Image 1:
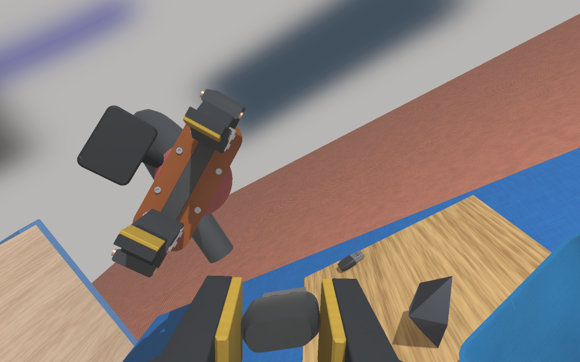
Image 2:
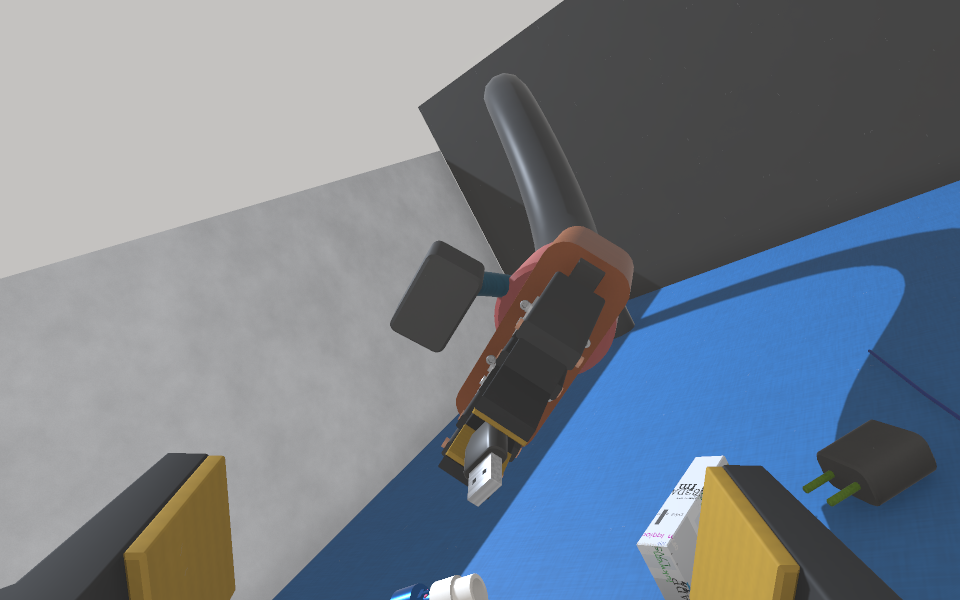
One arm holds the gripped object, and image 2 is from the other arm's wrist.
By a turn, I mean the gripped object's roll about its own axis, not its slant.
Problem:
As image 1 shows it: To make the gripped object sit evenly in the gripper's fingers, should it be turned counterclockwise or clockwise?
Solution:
Clockwise

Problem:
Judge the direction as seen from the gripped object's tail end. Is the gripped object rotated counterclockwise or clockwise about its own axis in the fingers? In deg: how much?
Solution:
10° counterclockwise

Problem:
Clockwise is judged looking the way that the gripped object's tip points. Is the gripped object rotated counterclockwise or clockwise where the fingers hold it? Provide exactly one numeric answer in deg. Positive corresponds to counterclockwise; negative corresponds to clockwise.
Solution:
10

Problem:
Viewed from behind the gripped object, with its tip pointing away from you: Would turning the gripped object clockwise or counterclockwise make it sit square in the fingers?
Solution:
Clockwise
